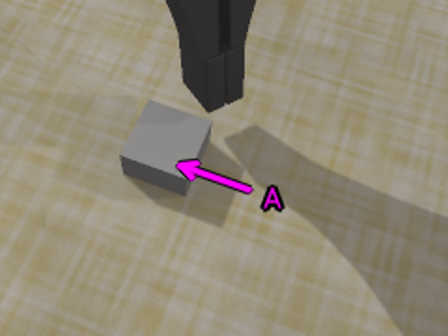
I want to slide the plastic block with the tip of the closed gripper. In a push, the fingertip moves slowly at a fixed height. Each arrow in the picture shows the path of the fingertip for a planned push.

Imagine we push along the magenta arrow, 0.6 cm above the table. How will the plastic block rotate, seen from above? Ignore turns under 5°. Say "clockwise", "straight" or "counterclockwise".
clockwise
